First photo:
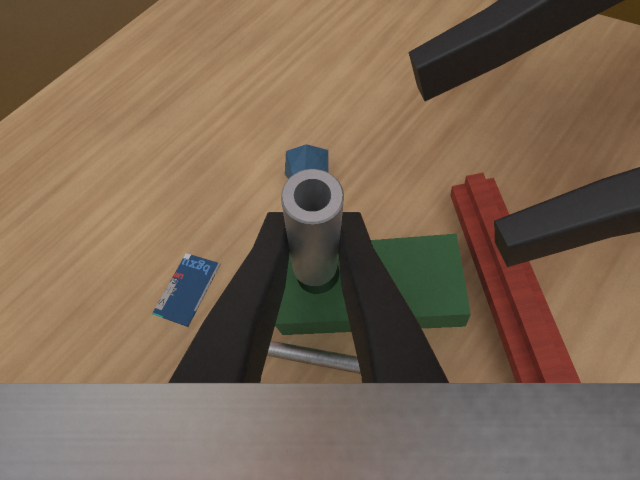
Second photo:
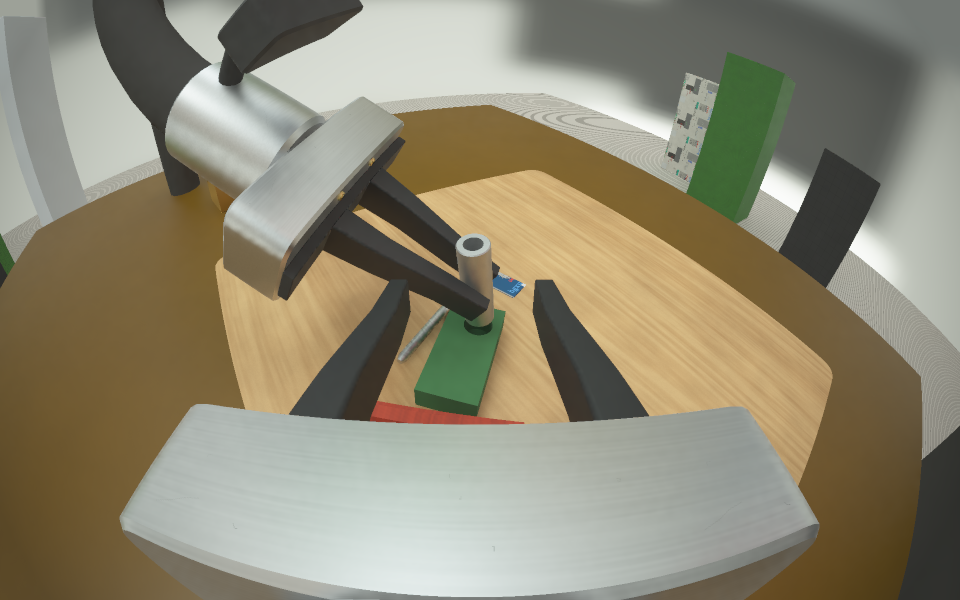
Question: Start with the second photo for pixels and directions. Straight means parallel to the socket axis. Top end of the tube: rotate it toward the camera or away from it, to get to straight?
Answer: Away
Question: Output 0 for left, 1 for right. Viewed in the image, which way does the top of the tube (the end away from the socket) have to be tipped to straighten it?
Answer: 1
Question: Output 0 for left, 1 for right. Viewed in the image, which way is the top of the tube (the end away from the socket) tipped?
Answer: 0
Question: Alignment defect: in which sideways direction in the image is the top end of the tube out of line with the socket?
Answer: Left
